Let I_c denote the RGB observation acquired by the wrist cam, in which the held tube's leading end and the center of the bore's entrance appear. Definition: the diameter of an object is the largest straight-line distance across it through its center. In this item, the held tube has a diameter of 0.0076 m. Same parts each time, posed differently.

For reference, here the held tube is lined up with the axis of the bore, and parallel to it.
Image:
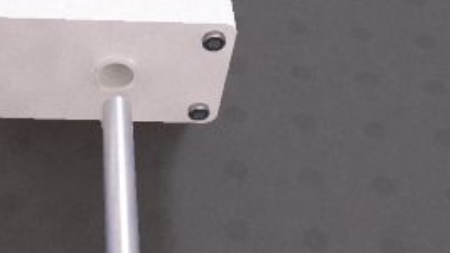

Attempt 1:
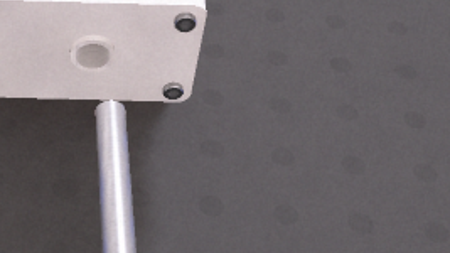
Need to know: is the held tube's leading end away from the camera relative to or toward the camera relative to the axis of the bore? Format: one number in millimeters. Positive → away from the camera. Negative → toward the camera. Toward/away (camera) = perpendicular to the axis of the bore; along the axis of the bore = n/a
-3.5
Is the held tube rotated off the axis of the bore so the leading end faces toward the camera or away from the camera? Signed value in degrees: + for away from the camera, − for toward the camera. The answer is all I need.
+1
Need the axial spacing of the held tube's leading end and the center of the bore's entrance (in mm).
23.3 mm

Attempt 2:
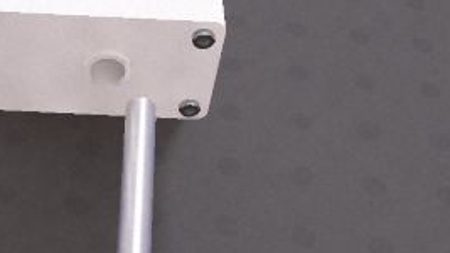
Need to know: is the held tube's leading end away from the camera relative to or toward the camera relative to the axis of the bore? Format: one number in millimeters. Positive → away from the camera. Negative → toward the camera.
-2.5
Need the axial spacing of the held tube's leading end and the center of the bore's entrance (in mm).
15.3 mm

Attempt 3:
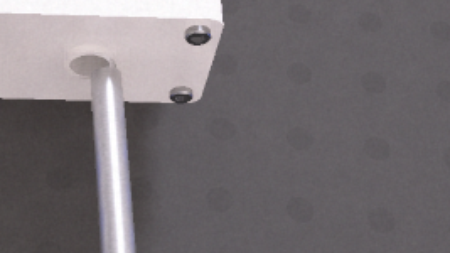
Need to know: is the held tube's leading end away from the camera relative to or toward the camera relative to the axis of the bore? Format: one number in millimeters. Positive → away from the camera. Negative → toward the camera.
+1.8
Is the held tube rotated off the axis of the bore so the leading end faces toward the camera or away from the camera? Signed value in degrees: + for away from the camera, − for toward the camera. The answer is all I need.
0
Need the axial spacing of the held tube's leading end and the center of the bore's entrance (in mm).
1.6 mm

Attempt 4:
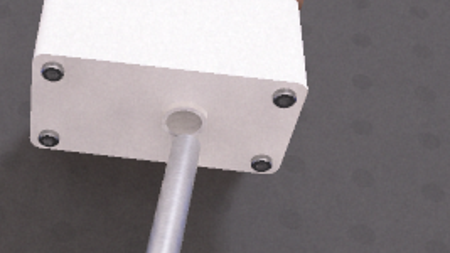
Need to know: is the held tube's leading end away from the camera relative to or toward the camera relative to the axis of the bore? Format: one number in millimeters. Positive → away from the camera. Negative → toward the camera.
-0.1
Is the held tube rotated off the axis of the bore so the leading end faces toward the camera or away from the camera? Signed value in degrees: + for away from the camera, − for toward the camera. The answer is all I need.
+11
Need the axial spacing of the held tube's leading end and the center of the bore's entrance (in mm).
8.1 mm

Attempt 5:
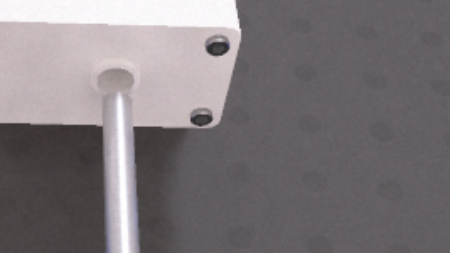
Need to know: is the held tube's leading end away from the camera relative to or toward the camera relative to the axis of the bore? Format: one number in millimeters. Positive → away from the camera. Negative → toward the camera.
+2.6
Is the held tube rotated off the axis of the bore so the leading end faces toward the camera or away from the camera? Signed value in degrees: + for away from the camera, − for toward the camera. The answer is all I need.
-1
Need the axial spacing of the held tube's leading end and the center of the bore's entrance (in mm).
4.6 mm

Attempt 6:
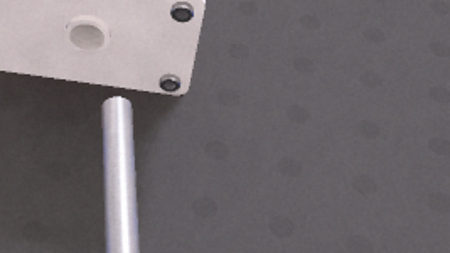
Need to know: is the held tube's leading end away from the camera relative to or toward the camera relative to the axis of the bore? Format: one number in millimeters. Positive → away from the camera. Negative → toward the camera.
+0.9
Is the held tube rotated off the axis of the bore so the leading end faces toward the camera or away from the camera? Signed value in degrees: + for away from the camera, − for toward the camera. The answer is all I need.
+1
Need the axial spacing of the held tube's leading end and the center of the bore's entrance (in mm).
21.7 mm

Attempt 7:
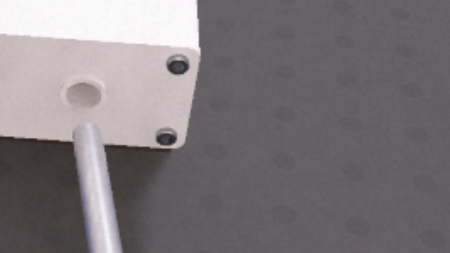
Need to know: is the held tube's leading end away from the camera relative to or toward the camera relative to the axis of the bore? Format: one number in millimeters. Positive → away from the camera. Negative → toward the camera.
+2.1
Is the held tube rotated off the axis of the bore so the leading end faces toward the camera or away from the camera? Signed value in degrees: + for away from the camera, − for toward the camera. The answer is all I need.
+5
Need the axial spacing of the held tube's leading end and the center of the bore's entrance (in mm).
12.1 mm
